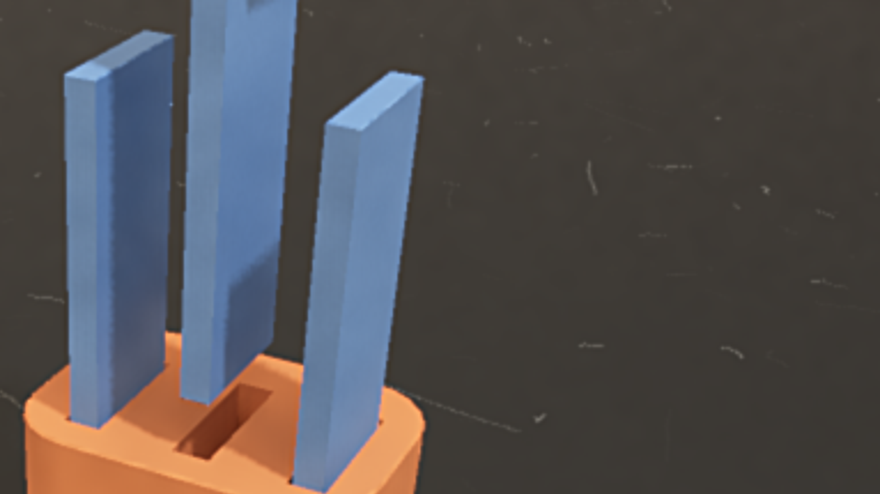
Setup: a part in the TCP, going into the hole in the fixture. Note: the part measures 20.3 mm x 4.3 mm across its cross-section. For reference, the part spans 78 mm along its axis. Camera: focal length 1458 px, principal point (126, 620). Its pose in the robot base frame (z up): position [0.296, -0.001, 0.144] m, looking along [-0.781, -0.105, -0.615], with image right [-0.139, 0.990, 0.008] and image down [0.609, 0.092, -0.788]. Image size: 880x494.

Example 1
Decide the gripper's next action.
It's lined up and straight, so push it straight in.
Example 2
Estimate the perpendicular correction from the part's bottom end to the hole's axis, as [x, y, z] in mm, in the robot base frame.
[0.1, 0.0, 0.0]
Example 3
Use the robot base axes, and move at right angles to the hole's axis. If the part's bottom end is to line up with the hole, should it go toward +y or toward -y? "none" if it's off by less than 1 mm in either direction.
none
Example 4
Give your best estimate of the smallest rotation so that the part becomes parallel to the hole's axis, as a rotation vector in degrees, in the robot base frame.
[0, 0, 0]
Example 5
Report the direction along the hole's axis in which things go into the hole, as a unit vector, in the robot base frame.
[0.00, 0.00, -1.00]
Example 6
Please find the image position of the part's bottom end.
(227, 369)
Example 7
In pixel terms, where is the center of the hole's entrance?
(224, 420)
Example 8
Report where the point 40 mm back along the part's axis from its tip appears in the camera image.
(243, 68)
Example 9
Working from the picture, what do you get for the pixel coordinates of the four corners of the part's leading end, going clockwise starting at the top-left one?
(180, 398), (244, 335), (272, 342), (209, 406)
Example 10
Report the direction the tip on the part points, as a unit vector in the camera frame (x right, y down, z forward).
[0.00, 0.79, 0.62]
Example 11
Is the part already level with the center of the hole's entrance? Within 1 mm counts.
No
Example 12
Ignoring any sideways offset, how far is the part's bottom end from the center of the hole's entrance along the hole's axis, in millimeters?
7.8 mm
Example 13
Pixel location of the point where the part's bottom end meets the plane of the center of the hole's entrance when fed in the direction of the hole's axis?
(224, 420)
